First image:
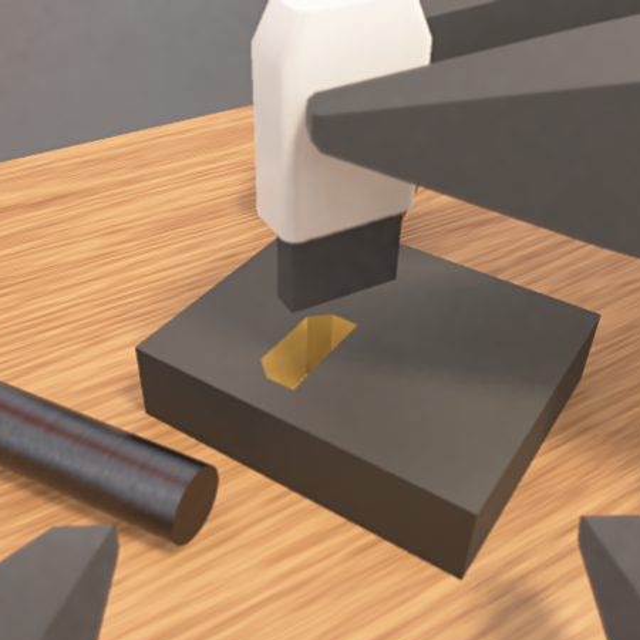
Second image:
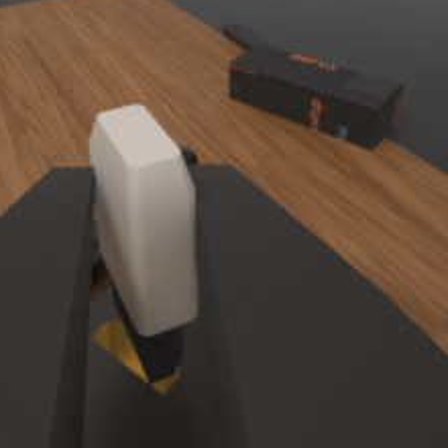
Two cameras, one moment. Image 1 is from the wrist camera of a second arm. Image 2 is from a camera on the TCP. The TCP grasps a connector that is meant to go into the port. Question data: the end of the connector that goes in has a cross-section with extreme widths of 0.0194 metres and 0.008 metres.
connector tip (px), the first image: [332, 284]
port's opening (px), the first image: [305, 346]
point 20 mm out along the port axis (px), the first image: [306, 246]
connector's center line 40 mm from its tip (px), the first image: [342, 37]
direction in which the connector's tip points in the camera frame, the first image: [-0.02, 0.77, 0.64]
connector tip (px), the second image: [149, 333]
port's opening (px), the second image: [138, 350]
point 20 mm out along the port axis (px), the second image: [133, 278]
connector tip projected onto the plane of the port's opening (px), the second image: [151, 371]
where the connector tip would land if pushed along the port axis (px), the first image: [330, 334]

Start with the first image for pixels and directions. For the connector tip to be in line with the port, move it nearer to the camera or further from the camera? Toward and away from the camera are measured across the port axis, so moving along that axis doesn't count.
nearer

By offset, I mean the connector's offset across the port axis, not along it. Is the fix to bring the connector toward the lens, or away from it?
Toward the lens, 3.3 mm.

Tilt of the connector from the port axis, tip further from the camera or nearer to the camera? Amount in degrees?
0°

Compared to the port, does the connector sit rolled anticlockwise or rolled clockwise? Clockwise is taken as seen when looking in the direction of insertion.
clockwise

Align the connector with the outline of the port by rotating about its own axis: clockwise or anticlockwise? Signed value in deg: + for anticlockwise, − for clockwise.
+28

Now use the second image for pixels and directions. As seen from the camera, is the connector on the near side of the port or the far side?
near
